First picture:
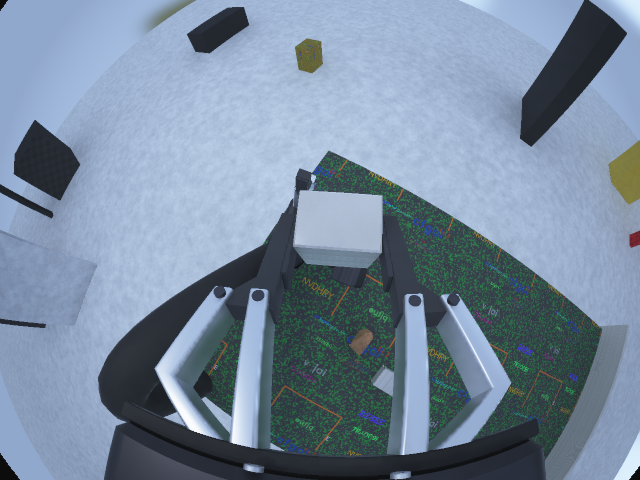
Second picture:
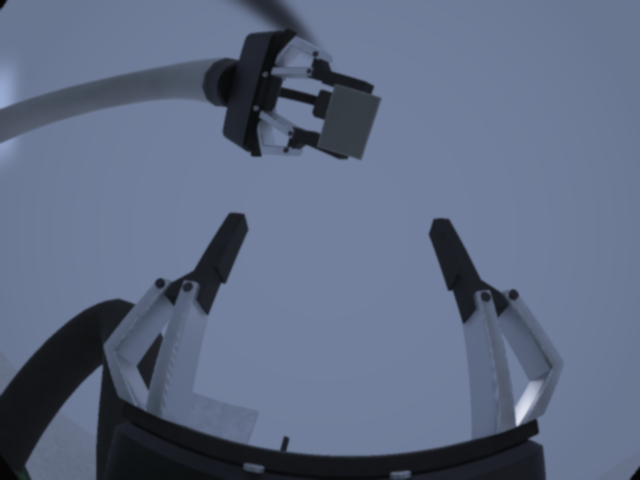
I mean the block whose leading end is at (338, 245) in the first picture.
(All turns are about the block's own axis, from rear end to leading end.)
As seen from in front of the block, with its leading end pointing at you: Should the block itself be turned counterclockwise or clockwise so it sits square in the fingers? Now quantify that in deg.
clockwise, 2°
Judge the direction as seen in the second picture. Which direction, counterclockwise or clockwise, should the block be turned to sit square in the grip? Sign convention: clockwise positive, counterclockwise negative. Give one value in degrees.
2
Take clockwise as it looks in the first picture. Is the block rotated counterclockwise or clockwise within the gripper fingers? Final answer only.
clockwise
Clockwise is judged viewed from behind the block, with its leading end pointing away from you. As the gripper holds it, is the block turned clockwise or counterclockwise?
clockwise
